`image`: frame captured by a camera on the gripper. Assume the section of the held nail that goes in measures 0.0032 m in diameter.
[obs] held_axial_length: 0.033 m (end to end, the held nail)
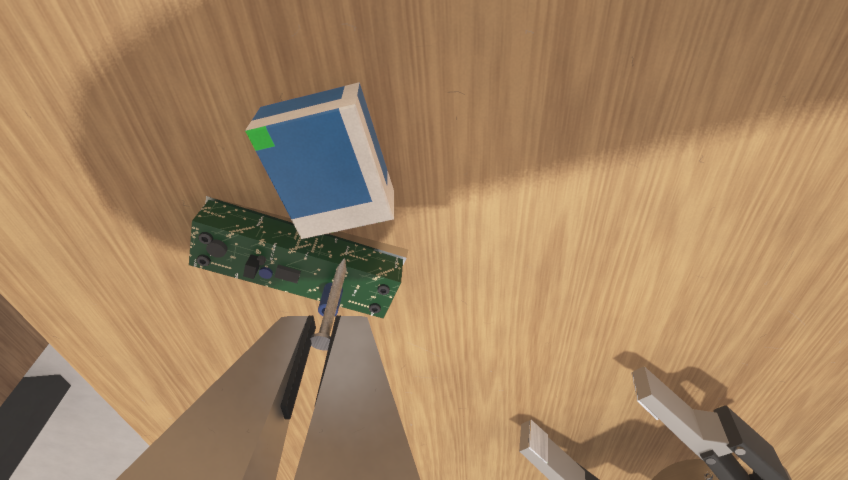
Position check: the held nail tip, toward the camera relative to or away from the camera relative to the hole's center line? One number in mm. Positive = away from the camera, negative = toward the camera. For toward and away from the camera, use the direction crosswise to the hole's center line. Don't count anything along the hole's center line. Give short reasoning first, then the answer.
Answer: Tip at (344, 258), hole at (327, 311)
Gap along the axis ≈ 2.3 mm
Pushed straight in, it lands at (345, 254)
Its miss has a component of 59.5 px toward the camera
Scale that way ≈ 2.01 px/mm
Offset = 59.5 / 2.01 = 29.6 mm
=> -29.6

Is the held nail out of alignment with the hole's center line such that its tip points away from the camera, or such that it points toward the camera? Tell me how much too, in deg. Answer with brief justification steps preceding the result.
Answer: Tip at (344, 258)
30 mm back along its center line: (323, 334)
If it were straight, that would be at (326, 327)
The difference has a component of 8.0 px away from the camera
At about 2.33 px/mm, that's 8.0 / 2.33 = 3.4 mm
Its tail end leans asin(3.4 / 30) = 7° that way, so its tip points toward the camera
=> 7° toward
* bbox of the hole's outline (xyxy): [321, 307, 333, 315]
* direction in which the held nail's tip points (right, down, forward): [0.06, -0.68, 0.73]
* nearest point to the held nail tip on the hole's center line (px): (326, 316)
